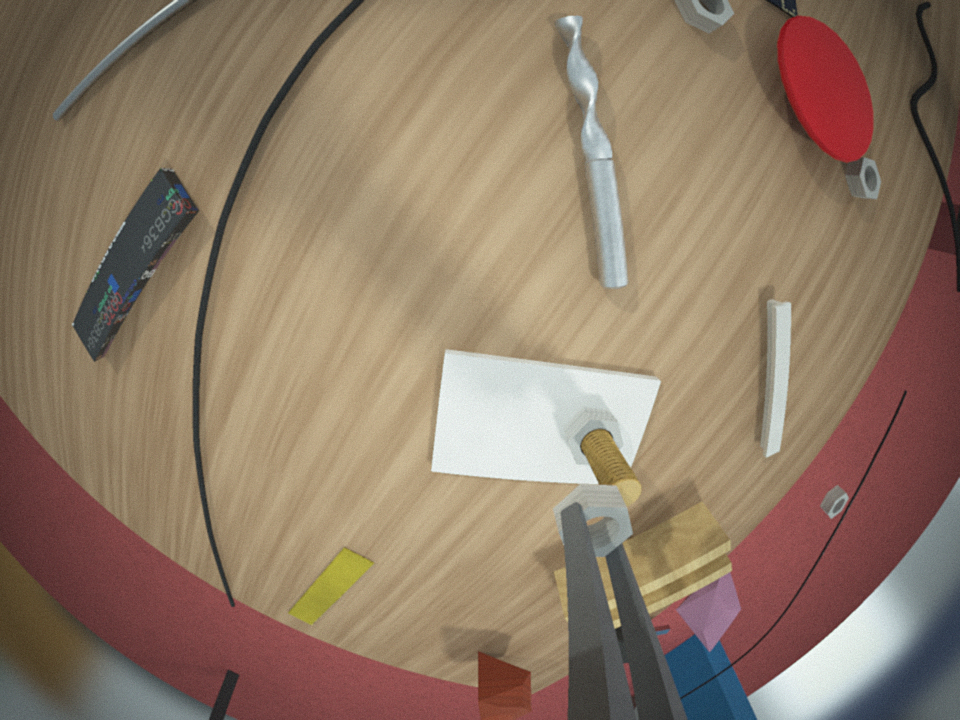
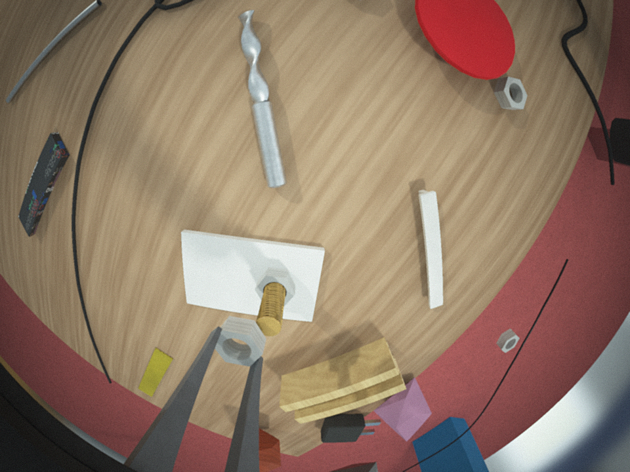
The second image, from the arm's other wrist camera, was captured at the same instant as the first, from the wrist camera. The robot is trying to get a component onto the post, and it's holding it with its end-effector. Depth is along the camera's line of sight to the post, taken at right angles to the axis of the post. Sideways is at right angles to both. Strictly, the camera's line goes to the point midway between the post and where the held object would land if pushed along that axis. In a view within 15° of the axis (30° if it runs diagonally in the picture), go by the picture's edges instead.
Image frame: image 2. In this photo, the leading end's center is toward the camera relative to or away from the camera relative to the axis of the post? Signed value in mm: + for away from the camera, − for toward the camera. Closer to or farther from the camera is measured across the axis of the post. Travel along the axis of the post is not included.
+5.7
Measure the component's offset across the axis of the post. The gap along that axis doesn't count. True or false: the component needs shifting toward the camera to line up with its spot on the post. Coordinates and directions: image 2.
True
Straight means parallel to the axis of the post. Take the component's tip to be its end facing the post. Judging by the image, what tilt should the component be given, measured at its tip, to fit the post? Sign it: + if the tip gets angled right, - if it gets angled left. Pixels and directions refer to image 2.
-2°
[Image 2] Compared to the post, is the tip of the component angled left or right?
Right.
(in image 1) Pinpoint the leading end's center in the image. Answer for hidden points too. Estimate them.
[588, 509]
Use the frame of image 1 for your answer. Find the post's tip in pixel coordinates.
[624, 494]
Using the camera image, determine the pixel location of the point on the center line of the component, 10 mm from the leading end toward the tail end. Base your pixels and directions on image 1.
[596, 533]
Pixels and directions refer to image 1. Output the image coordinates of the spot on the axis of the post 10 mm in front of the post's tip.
[635, 516]
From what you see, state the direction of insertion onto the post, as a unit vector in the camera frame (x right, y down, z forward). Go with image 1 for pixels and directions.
[-0.03, -0.34, 0.94]
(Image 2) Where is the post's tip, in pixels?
[268, 327]
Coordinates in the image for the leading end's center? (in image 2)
[242, 334]
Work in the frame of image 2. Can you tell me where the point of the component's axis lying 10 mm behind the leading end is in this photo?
[236, 349]
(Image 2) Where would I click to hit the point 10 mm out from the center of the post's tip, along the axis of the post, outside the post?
[265, 342]
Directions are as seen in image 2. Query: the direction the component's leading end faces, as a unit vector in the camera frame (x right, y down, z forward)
[0.00, -0.33, 0.94]
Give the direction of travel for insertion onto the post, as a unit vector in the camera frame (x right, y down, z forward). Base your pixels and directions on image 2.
[-0.03, -0.34, 0.94]
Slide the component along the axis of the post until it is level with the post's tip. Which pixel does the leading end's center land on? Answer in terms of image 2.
[243, 330]
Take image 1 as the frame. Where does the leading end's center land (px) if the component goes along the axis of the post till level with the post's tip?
[586, 504]
